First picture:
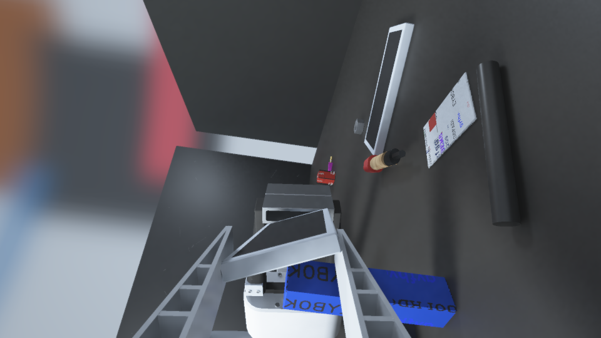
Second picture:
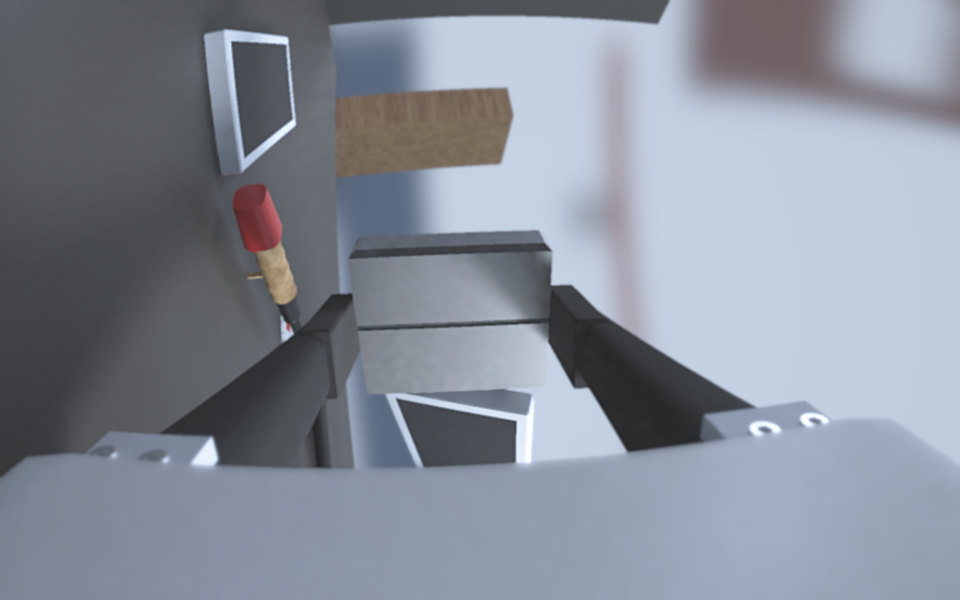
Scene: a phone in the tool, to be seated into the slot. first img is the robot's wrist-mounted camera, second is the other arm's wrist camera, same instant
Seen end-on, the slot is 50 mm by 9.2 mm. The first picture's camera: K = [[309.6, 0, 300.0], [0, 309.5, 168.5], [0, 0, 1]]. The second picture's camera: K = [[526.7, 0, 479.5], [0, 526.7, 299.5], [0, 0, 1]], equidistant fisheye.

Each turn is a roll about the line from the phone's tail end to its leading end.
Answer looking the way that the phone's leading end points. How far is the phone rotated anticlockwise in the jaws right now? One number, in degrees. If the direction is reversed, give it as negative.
17
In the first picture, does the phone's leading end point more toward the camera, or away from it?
Away
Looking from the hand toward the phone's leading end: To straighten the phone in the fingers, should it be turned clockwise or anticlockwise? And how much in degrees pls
Clockwise, 17°
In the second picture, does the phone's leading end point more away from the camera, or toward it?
Toward
